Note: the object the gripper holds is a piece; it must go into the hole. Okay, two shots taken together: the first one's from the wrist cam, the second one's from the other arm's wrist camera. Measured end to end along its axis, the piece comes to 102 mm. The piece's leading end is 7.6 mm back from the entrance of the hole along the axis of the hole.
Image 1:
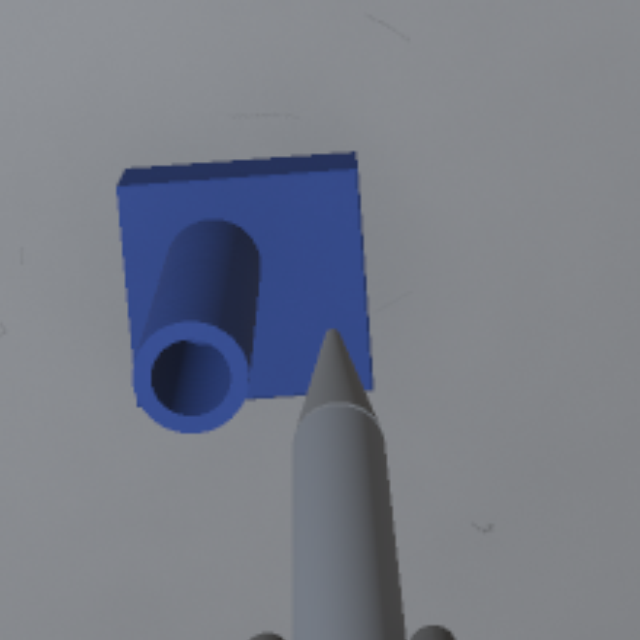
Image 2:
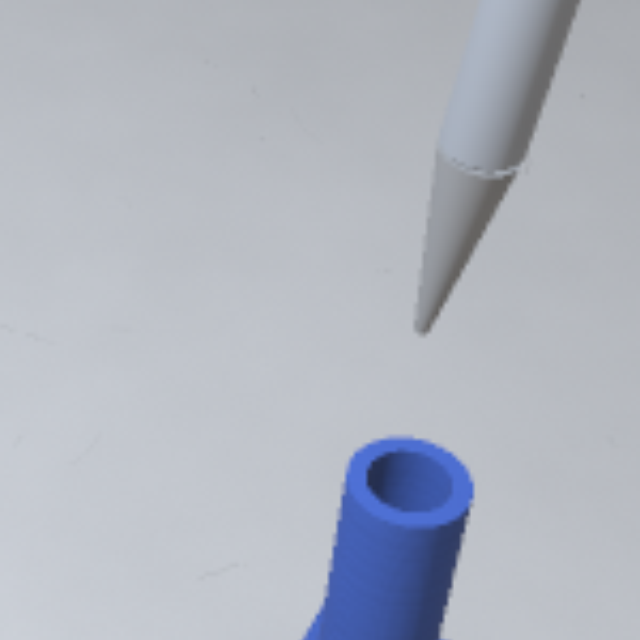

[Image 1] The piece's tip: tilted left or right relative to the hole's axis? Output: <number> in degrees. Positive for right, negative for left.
-1

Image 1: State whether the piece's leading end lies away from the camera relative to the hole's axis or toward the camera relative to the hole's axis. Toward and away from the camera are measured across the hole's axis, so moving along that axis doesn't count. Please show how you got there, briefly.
Image 1: tip at (332, 336), hole at (190, 377)
Image 2: tip at (421, 329), hole at (409, 481)
Let g be the gap along the axis, d the offset away from image 1's camera, and s the offset to the right in image 1
s ≈ 17.7 mm
In image 1 it looks -8.4 mm out along the axis: 0.33 g + 0.94 d - 0.11 s = -8.4
In image 2 it looks 19.6 mm out along the axis: 0.7 g - 0.27 d + 0.66 s = 19.6
Solving: g = 7.6 mm, d = -9.5 mm
Answer: Toward

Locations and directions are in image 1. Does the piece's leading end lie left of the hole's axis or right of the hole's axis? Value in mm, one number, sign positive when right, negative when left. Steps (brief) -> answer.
Tip at (332, 336), hole at (190, 377)
Gap along the axis ≈ 7.6 mm
Pushed straight in, it lands at (332, 318)
Its miss has a component of 135.7 px right
Scale that way ≈ 7.66 px/mm
Offset = 135.7 / 7.66 = 17.7 mm
Answer: 17.7

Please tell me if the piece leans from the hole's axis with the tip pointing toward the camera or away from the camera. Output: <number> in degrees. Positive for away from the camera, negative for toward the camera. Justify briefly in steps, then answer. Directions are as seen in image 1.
Tip at (332, 336)
50 mm back along its center line: (343, 535)
If it were straight, that would be at (339, 492)
The difference has a component of 43.2 px away from the camera
At about 9.62 px/mm, that's 43.2 / 9.62 = 4.5 mm
Its tail end leans asin(4.5 / 50) = 5° that way, so its tip points toward the camera
Answer: -5
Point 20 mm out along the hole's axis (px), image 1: (179, 433)
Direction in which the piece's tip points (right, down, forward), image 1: [-0.01, -0.26, 0.97]
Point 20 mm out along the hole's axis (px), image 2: (433, 364)
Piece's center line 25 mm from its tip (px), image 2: (469, 182)
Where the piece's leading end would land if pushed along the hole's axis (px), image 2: (413, 371)
